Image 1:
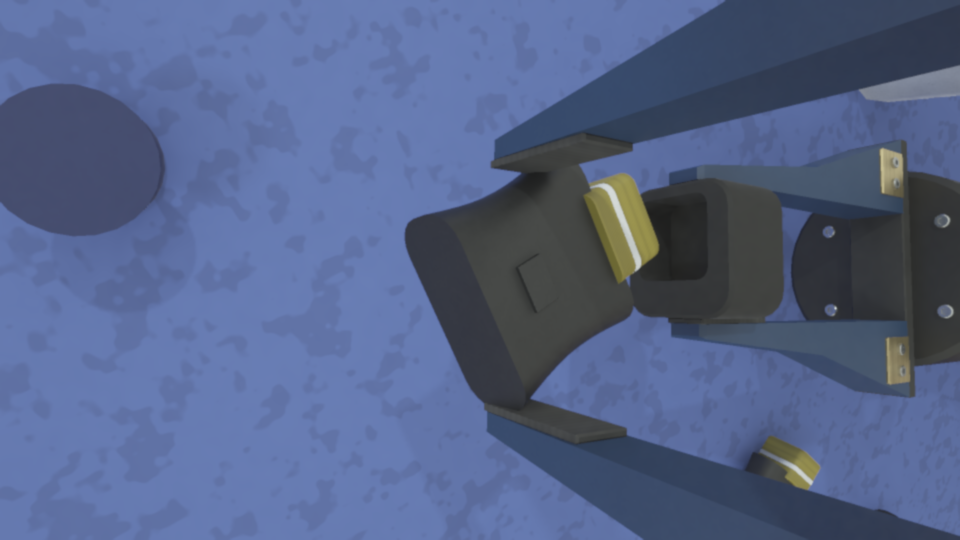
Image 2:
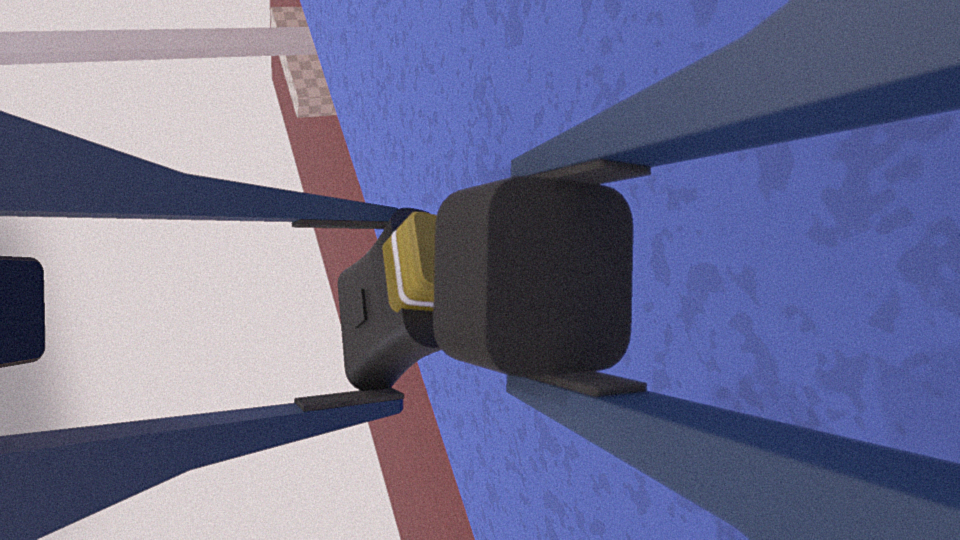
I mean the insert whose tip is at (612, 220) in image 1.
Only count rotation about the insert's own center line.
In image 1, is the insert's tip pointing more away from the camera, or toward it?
away
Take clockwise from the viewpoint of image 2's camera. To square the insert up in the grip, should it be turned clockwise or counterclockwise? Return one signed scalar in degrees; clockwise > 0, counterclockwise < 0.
-8
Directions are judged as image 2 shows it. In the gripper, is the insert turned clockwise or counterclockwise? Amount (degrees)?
clockwise, 8°
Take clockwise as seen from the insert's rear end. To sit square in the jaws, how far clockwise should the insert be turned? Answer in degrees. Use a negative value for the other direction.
8
